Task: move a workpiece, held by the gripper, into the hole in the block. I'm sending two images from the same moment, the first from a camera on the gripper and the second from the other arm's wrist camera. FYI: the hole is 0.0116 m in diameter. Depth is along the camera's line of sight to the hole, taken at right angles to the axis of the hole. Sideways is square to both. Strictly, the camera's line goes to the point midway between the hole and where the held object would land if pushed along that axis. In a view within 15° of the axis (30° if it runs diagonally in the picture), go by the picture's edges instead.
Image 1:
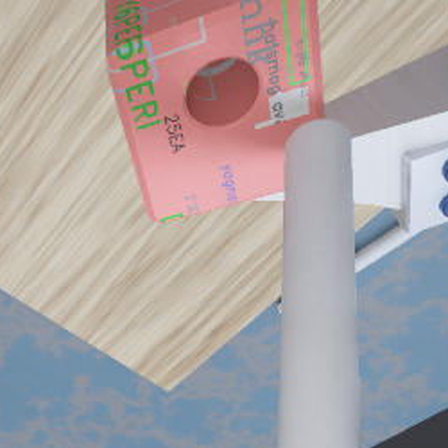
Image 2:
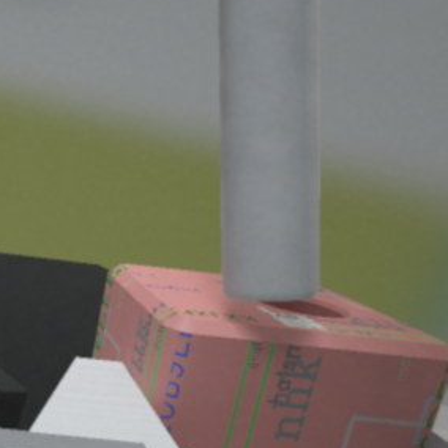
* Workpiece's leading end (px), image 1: (317, 141)
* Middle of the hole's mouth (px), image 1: (222, 95)
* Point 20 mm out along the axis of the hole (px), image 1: (237, 163)
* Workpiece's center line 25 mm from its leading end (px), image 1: (317, 261)
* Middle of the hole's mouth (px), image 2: (297, 303)
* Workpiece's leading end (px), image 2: (269, 296)
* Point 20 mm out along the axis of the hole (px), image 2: (337, 155)
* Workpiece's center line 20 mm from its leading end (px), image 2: (268, 120)
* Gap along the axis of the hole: 3.4 mm
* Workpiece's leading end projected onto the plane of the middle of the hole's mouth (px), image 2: (262, 324)
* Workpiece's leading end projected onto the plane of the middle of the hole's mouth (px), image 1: (313, 130)
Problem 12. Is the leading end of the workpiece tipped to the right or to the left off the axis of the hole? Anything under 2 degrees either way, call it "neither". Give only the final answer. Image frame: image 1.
Right
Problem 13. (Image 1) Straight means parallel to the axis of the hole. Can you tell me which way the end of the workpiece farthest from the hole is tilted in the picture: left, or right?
Left
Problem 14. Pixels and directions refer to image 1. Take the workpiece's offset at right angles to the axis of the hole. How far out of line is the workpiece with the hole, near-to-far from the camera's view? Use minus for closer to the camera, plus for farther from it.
+12.8 mm
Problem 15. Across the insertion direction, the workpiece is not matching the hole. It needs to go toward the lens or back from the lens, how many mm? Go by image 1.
Toward the lens, 12.8 mm.
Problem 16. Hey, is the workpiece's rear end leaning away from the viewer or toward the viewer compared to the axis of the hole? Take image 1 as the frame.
Away
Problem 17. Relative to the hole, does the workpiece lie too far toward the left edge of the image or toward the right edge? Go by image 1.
It lies too far toward the right edge.
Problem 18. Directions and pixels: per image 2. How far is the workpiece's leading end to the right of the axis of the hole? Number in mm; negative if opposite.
-3.2
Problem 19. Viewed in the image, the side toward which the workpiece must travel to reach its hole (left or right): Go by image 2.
Right
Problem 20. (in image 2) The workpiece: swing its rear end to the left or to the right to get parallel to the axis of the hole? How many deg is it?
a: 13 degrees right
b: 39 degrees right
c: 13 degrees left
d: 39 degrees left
a
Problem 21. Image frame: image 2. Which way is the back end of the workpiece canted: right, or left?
It's canted left.
